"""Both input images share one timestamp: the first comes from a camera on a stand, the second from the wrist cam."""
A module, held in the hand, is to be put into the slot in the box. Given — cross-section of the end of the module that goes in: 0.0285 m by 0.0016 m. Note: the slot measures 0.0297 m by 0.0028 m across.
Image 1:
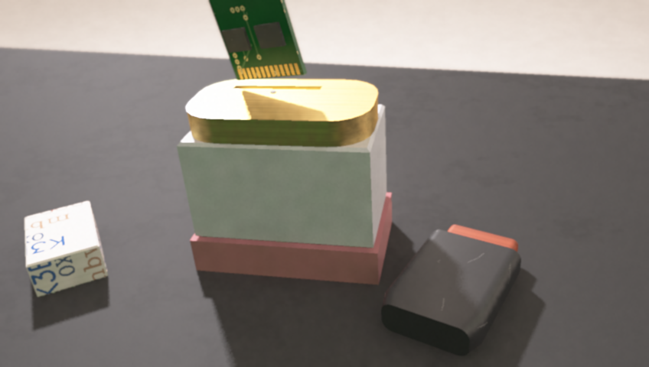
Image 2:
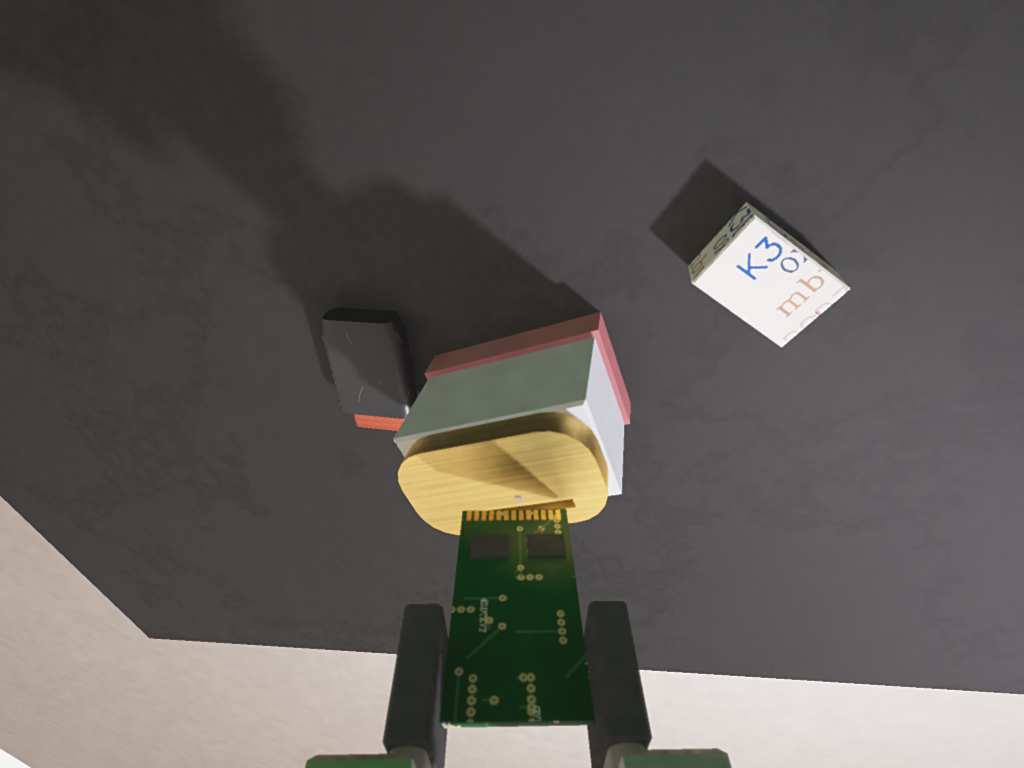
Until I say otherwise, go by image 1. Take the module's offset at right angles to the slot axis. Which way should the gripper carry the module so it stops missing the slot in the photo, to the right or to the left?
It should carry it to the right.

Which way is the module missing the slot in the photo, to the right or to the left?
It's missing it to the left.

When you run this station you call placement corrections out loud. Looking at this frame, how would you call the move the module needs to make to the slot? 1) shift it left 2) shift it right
2

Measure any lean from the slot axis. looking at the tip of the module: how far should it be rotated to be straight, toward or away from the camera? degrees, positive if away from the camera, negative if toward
+4°

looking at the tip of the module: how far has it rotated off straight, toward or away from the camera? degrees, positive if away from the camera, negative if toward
-4°

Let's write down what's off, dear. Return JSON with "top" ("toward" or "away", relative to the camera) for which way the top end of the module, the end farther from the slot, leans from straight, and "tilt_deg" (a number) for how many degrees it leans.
{"top": "away", "tilt_deg": 4}

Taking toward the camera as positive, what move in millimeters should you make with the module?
-5 mm

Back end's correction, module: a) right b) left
a
